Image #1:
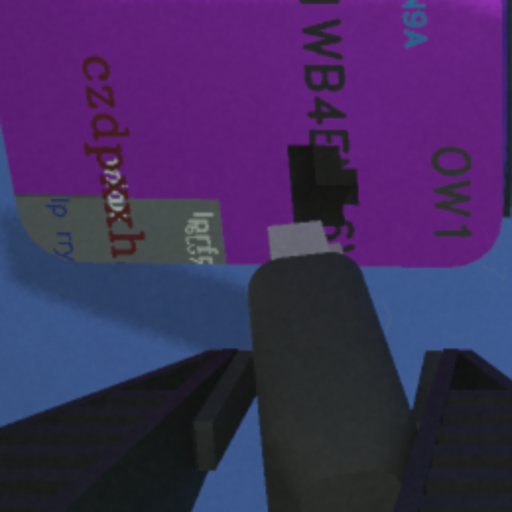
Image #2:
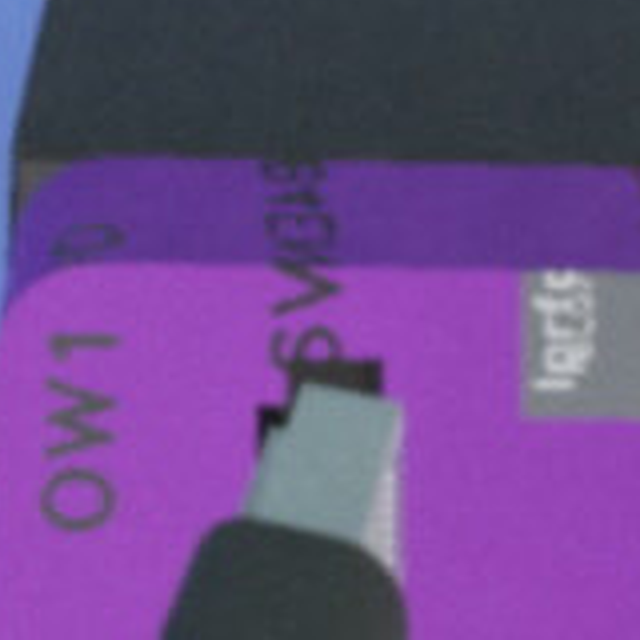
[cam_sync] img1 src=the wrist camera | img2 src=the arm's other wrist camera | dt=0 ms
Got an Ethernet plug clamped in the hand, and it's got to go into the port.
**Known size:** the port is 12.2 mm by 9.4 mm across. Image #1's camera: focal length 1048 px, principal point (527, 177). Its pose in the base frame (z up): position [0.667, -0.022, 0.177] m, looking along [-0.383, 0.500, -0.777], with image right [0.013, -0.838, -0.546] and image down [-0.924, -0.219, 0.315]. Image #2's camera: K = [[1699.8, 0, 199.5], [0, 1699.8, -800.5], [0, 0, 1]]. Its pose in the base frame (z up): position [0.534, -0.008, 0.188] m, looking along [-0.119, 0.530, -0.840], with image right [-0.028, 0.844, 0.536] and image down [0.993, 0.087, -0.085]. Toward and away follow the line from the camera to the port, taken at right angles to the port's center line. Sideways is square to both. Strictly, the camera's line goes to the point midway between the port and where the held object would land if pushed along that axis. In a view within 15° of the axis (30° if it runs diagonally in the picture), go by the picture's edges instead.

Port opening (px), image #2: (334, 446)
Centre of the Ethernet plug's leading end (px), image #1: (298, 265)
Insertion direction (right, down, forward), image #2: [-0.01, 0.12, 0.99]
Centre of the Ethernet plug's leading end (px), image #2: (352, 481)
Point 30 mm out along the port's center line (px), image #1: (260, 289)
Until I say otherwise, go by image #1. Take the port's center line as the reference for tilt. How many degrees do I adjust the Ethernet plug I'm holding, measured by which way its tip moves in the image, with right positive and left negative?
13°
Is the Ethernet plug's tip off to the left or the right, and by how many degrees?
The left, 13°
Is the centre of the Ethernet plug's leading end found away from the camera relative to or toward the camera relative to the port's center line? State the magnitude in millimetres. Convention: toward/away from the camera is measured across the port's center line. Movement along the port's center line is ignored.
Away, 5 mm
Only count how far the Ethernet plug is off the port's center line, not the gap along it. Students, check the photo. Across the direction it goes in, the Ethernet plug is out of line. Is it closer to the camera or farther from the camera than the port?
Farther
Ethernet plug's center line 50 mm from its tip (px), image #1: (345, 485)
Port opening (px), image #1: (316, 186)
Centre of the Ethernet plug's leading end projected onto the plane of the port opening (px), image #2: (335, 367)
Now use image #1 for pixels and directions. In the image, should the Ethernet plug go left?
Yes
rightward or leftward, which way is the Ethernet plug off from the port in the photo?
rightward
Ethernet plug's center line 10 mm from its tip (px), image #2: (319, 591)
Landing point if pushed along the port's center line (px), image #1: (319, 221)
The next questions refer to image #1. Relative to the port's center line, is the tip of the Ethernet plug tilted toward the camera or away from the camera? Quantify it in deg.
Away, 12 degrees
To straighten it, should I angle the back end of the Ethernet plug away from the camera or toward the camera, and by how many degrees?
Away from the camera, 12 degrees
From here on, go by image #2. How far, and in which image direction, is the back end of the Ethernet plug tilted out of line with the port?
18° to the left
